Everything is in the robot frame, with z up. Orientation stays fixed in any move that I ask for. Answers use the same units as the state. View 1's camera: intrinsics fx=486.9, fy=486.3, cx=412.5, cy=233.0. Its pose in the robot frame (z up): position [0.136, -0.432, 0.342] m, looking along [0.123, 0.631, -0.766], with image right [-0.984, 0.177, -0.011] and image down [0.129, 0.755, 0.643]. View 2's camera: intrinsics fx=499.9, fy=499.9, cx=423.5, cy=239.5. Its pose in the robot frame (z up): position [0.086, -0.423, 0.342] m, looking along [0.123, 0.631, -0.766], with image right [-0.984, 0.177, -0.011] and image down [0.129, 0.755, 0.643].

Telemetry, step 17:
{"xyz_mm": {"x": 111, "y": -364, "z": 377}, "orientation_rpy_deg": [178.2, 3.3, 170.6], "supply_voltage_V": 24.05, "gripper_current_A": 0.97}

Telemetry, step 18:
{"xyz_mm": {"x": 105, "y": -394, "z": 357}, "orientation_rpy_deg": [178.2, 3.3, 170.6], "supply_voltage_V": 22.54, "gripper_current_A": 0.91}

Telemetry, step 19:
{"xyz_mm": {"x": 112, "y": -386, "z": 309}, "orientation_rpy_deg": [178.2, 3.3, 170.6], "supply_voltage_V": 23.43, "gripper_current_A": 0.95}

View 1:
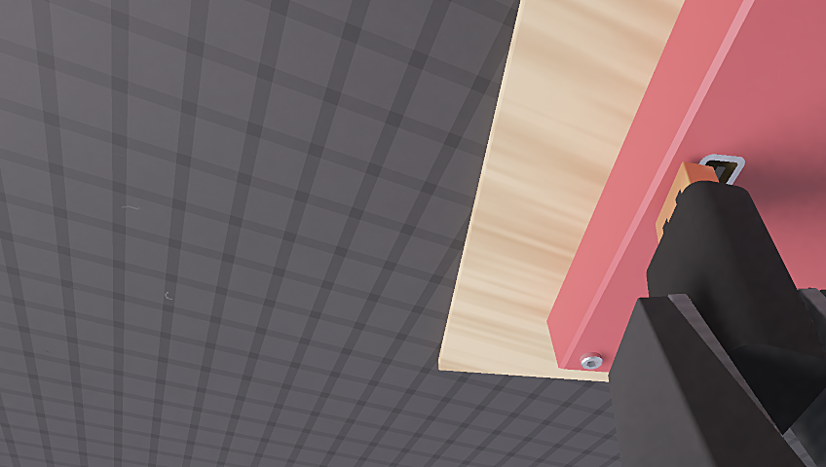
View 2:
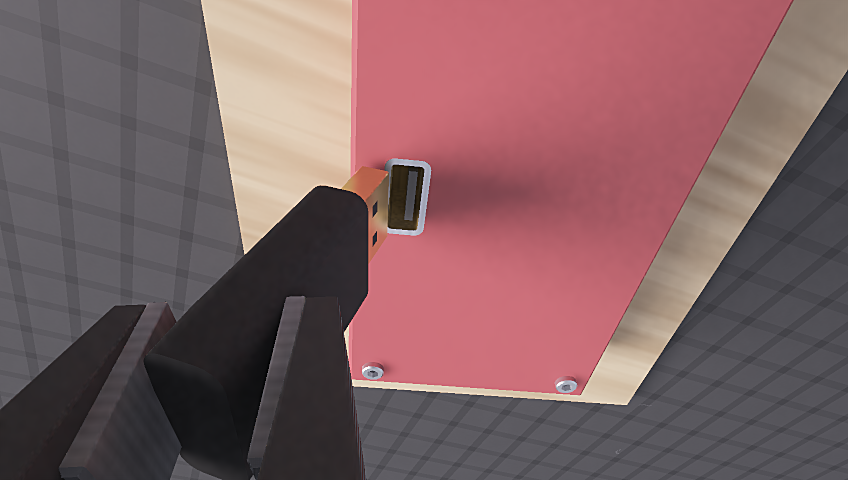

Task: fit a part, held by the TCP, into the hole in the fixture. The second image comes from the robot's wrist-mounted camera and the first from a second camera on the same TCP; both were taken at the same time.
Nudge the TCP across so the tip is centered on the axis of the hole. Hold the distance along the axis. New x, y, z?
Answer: {"x": 108, "y": -384, "z": 309}
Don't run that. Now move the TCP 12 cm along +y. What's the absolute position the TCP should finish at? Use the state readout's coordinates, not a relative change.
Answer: {"x": 112, "y": -266, "z": 309}
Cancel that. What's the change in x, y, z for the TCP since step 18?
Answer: {"x": 7, "y": 8, "z": -48}
